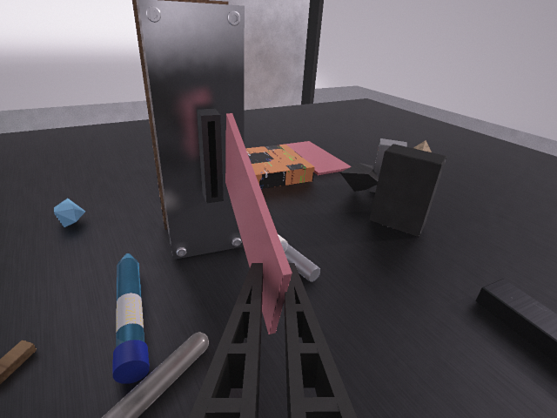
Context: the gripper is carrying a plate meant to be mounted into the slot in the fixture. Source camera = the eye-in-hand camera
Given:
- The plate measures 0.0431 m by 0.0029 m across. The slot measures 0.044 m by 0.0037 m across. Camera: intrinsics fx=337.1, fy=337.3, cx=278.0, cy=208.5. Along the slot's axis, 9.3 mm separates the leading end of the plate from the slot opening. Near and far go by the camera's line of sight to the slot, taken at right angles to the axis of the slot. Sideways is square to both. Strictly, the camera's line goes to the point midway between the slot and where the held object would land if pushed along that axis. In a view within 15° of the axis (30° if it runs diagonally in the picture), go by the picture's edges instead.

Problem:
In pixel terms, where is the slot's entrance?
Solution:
[213, 161]

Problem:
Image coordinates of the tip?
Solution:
[228, 150]

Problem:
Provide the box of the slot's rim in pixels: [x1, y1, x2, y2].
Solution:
[207, 121, 218, 198]

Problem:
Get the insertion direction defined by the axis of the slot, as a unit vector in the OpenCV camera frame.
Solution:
[-0.36, -0.49, 0.80]

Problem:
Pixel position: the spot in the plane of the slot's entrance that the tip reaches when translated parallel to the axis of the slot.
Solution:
[224, 144]

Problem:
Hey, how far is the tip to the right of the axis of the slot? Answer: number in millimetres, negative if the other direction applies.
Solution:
9.9

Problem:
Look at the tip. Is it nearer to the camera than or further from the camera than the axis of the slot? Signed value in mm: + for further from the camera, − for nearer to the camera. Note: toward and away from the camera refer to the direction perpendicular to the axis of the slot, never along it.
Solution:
-5.2

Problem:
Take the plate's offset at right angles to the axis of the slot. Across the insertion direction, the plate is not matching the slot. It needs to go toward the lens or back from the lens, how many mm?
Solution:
Back from the lens, 5.2 mm.

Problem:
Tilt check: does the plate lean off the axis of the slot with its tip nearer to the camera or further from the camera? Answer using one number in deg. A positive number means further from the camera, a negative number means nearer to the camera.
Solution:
-14

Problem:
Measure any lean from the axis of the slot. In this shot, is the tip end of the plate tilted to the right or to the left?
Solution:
It's tilted to the right.

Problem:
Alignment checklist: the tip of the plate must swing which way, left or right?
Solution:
left

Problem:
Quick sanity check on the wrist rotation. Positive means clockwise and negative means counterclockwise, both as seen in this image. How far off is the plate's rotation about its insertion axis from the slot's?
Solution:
-2°
